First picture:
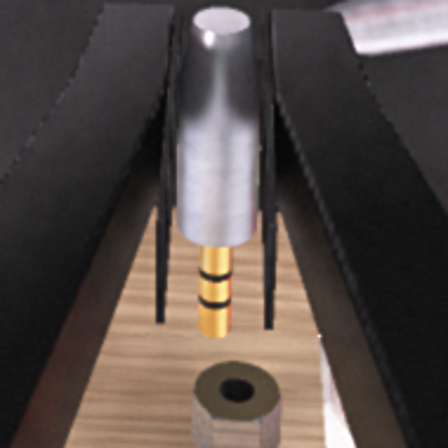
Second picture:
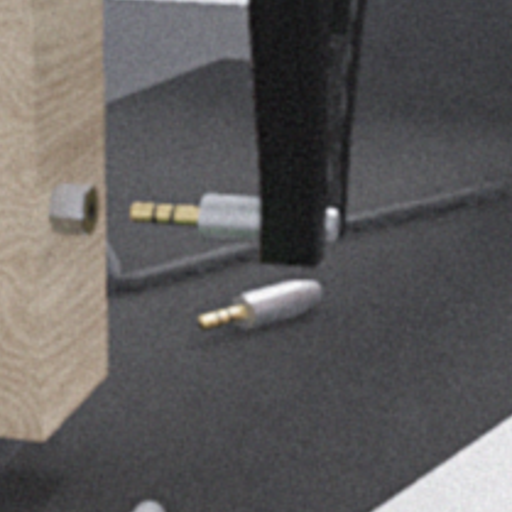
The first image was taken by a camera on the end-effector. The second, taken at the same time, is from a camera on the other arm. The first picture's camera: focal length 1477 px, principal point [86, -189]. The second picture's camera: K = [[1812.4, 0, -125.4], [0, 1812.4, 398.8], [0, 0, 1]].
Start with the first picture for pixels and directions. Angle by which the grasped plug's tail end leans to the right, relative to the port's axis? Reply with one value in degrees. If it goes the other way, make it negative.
0.0

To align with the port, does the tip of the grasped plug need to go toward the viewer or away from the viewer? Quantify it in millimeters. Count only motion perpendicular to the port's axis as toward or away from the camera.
0.5 mm toward

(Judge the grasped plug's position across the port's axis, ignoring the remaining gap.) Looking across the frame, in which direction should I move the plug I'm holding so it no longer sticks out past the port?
To the right.

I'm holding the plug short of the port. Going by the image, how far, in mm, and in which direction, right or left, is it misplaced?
2.7 mm, left

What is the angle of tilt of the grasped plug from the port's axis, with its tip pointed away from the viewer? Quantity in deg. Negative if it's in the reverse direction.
0.0

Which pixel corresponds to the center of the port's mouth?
[236, 390]

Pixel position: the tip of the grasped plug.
[214, 331]

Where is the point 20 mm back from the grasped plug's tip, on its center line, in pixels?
[217, 174]

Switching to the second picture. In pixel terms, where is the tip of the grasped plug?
[132, 212]

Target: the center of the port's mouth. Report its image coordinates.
[91, 211]

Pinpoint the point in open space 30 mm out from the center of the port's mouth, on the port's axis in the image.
[247, 222]

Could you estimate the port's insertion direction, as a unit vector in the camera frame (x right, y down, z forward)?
[-0.90, -0.11, 0.42]

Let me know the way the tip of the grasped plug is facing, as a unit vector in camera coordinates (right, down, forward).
[-0.90, -0.11, 0.42]

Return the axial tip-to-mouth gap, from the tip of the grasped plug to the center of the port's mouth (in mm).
7.3

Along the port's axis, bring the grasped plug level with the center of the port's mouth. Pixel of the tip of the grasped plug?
[95, 210]

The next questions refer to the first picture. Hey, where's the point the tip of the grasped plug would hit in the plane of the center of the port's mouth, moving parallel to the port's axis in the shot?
[212, 385]

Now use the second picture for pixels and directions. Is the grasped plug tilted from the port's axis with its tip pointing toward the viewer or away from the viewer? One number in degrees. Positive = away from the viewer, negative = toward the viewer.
0.0
